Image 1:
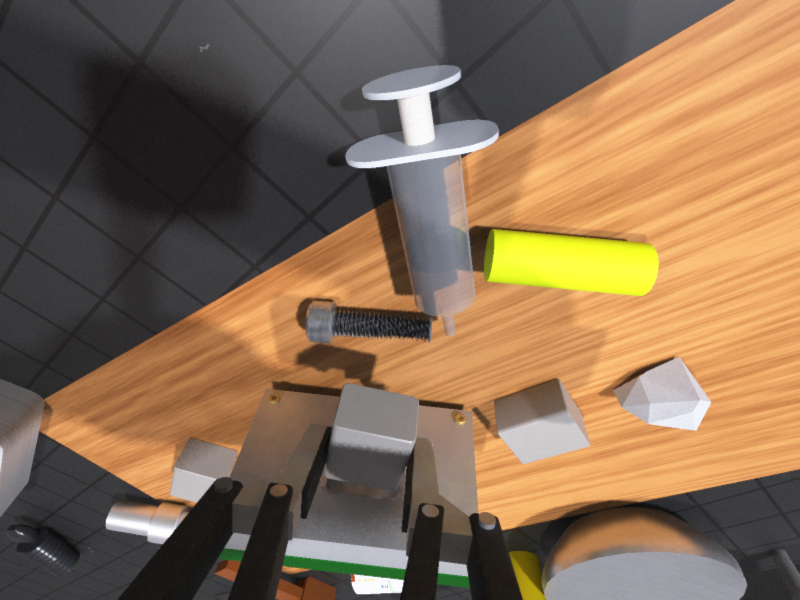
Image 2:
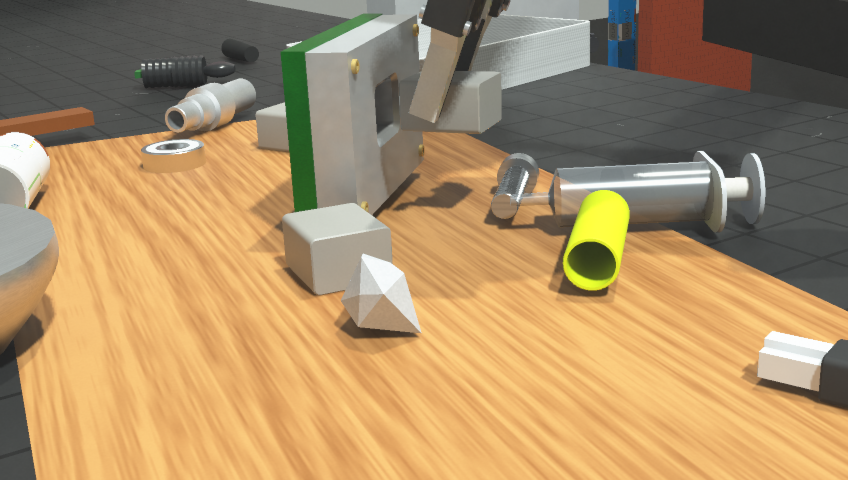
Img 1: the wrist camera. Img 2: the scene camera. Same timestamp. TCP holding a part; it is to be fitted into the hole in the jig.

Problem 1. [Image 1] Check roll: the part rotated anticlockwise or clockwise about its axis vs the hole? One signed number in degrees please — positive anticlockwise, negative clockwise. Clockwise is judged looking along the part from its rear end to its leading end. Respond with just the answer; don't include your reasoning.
-1
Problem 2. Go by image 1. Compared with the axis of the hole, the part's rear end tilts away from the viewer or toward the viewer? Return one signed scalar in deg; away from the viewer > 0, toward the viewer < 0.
-1
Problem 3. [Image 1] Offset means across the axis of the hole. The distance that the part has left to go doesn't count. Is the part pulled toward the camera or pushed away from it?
pulled
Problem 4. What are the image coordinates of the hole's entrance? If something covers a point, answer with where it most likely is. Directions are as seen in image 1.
(364, 467)
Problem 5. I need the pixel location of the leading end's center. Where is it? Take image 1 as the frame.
(364, 461)
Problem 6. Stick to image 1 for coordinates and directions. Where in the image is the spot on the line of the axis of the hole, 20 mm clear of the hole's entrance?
(366, 436)
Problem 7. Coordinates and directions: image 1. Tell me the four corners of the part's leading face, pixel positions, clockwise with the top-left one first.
(335, 434), (401, 447), (396, 491), (324, 477)
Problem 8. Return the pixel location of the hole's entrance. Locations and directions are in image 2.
(387, 109)
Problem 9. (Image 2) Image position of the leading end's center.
(412, 99)
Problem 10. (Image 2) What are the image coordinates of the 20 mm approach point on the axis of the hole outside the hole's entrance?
(440, 109)
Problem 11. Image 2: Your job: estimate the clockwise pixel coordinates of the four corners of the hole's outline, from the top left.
(375, 90), (396, 76), (398, 125), (379, 143)
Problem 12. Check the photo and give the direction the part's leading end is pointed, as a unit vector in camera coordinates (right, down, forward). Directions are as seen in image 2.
[-0.93, -0.08, 0.36]
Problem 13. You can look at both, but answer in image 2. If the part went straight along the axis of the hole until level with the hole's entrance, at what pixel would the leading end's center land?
(387, 99)
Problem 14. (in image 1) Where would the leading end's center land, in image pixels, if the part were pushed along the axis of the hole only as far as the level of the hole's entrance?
(363, 476)
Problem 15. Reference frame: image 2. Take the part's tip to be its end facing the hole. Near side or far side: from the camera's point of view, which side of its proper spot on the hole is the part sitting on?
Near side
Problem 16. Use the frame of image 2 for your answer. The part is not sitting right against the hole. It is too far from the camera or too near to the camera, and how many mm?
Too near to the camera, by 0.9 mm.
